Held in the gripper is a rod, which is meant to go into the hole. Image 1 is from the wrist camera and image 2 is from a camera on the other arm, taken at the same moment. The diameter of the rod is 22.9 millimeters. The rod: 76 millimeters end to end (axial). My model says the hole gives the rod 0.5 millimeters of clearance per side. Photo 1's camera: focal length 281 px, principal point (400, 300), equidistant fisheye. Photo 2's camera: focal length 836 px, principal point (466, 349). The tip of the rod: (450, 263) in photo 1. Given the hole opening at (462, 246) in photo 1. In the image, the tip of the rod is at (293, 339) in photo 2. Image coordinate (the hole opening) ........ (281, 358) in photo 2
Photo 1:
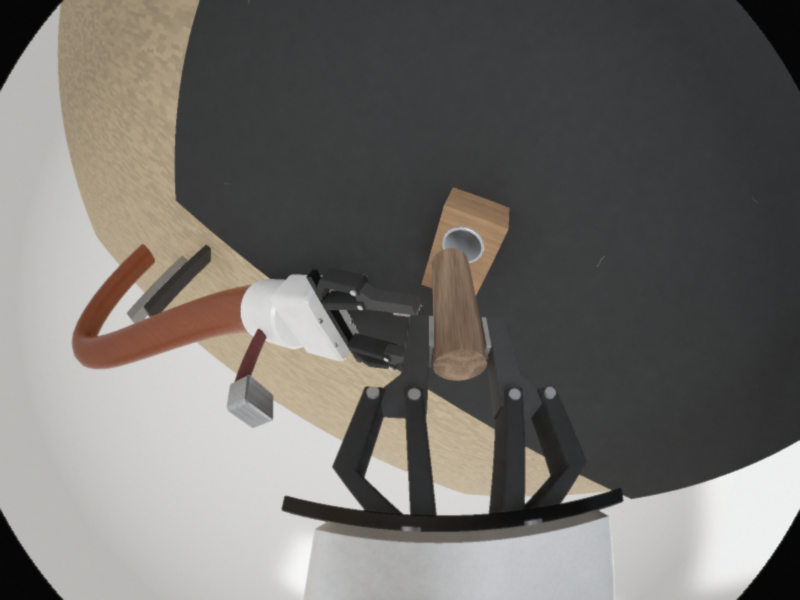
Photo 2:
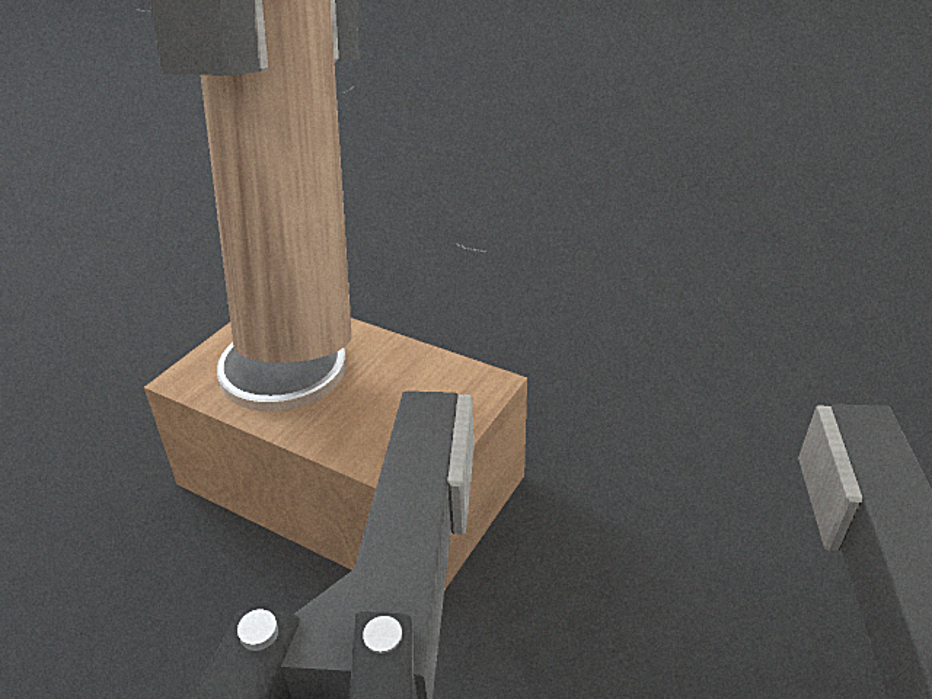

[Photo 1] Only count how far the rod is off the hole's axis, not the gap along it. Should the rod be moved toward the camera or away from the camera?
toward the camera
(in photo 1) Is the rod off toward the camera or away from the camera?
away from the camera
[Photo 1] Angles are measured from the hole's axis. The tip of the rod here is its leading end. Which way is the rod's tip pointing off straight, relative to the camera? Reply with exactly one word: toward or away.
away
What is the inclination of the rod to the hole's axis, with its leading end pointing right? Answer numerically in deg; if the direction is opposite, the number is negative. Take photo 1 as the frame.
-14
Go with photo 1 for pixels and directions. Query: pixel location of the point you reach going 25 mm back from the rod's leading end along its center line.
(453, 289)
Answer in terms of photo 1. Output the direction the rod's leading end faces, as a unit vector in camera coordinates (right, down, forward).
[0.08, -0.66, 0.75]
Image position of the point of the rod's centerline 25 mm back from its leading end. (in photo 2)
(281, 214)
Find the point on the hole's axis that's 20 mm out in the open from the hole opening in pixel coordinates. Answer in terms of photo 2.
(265, 279)
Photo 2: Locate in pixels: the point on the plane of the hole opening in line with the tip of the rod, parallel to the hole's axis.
(300, 380)
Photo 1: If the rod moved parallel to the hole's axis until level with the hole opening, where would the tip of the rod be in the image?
(453, 254)
